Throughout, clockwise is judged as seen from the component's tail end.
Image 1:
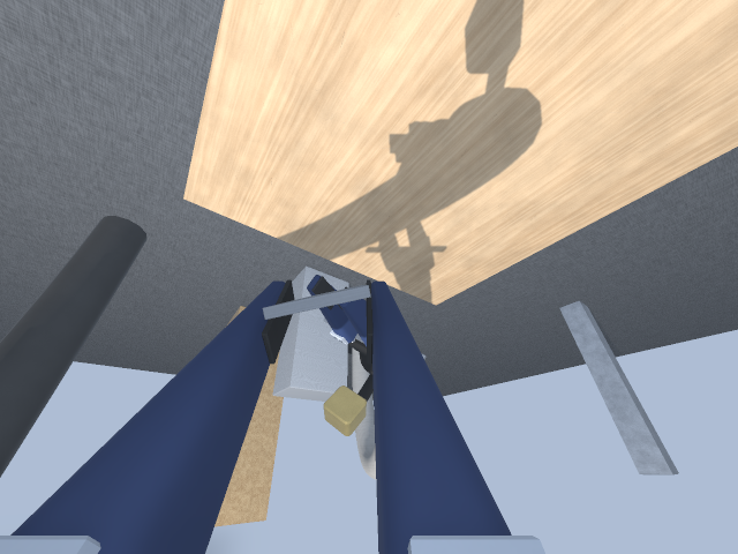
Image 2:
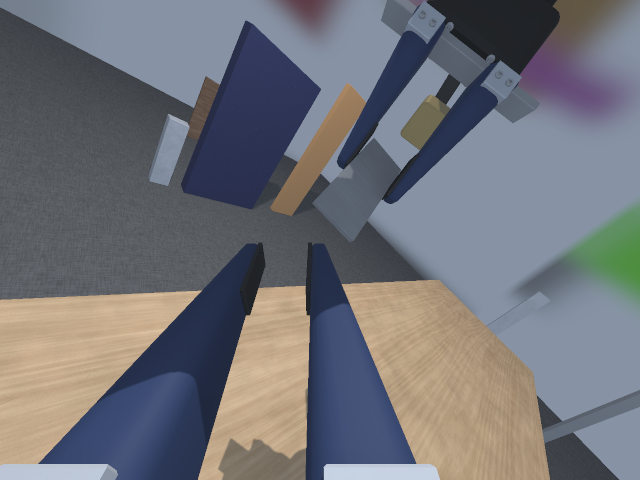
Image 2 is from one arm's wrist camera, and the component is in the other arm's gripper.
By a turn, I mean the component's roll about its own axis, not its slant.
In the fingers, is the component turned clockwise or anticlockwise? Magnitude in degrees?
12.1° anticlockwise
